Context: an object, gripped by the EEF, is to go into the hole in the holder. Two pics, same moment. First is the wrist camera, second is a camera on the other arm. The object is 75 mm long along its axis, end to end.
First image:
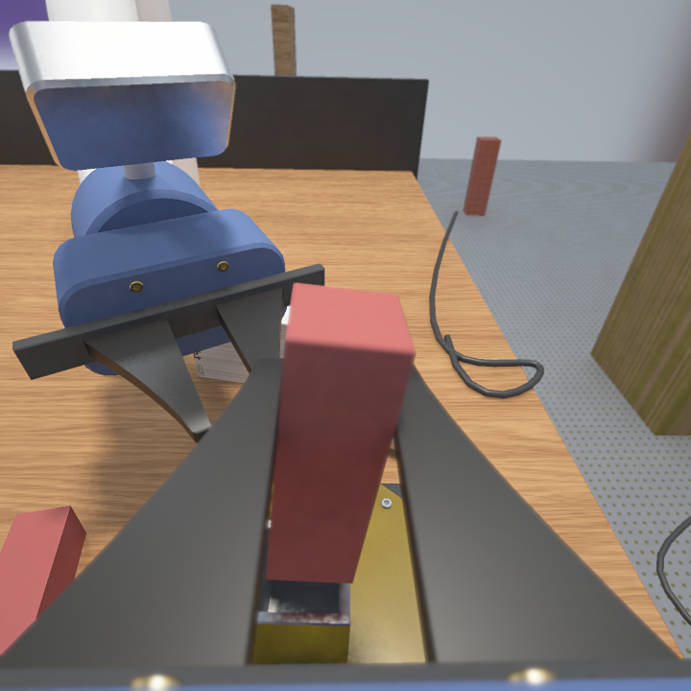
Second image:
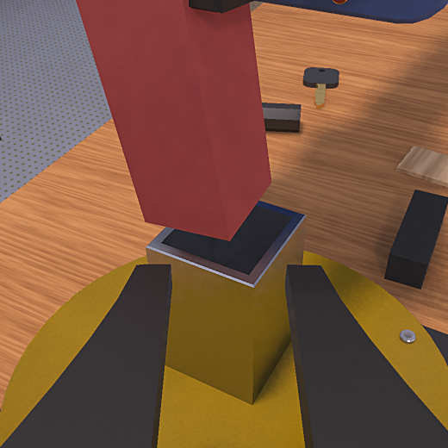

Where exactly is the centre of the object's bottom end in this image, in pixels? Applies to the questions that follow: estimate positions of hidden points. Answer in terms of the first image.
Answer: (310, 542)

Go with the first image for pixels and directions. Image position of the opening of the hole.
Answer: (298, 567)

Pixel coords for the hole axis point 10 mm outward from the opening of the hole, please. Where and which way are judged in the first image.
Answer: (297, 549)

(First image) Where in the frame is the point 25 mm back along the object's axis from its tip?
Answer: (320, 484)

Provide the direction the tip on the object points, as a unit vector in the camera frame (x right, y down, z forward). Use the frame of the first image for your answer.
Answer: [-0.13, 0.83, 0.53]

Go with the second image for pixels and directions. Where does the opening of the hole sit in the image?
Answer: (228, 229)

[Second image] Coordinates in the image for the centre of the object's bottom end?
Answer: (209, 203)

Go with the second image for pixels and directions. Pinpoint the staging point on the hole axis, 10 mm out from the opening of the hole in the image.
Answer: (227, 197)

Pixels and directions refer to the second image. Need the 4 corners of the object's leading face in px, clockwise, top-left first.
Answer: (193, 171), (269, 184), (229, 240), (148, 222)

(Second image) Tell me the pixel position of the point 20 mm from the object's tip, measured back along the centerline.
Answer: (194, 131)

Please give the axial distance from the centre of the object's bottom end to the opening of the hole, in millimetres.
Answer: 9

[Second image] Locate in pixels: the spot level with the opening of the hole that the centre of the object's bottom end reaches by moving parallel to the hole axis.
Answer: (211, 231)

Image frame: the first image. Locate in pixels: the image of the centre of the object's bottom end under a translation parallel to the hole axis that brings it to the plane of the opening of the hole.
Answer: (311, 558)

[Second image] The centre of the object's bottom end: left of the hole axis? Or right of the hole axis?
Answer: Left

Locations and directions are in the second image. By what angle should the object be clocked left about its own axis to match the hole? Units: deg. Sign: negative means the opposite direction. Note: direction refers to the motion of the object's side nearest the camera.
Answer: 2

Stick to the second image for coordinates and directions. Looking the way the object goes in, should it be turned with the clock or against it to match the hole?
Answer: With it

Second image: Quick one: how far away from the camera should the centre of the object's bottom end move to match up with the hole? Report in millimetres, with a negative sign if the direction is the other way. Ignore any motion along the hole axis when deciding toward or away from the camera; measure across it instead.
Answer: 0

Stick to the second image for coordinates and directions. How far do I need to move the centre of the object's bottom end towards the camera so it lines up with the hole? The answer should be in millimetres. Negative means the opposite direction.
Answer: 0

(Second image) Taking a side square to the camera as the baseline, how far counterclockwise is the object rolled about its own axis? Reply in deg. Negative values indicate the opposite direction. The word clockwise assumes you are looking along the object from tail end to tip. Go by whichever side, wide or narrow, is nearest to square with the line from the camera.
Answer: -36

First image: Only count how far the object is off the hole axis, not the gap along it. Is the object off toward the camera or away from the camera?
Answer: away from the camera

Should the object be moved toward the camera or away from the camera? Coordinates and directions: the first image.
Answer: toward the camera
